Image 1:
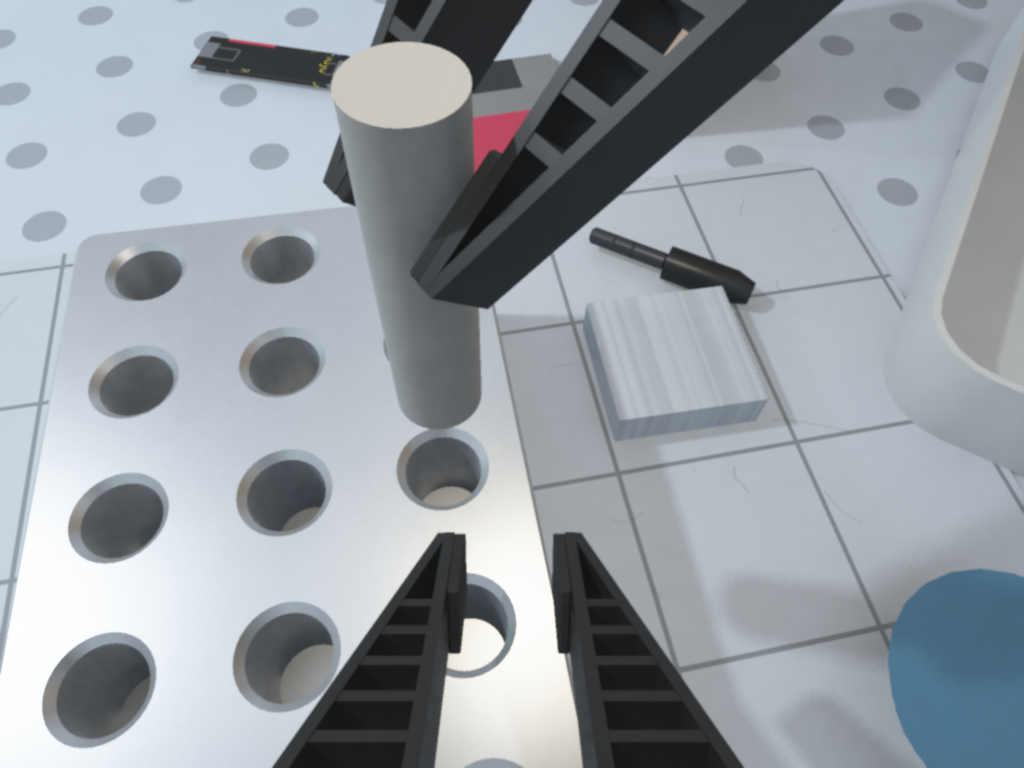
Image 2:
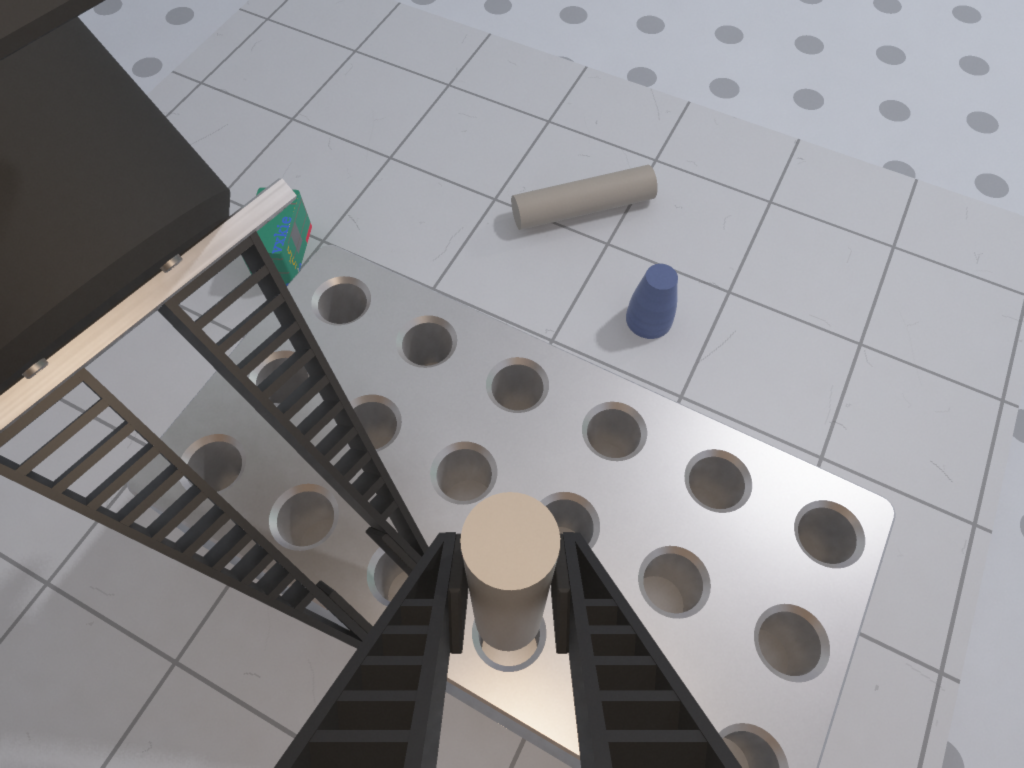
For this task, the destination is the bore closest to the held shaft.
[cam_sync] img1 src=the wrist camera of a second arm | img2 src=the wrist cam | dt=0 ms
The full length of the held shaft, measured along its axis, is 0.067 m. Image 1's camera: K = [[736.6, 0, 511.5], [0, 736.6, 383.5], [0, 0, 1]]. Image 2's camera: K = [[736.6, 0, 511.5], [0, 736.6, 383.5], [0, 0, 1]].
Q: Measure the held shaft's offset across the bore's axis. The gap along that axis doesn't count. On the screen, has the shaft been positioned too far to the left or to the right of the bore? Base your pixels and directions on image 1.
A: It has been positioned too far to the right.
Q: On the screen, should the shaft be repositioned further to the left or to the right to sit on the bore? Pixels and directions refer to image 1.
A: It should be repositioned further to the left.
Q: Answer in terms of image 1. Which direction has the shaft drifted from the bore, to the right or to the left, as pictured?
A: It has drifted to the right.
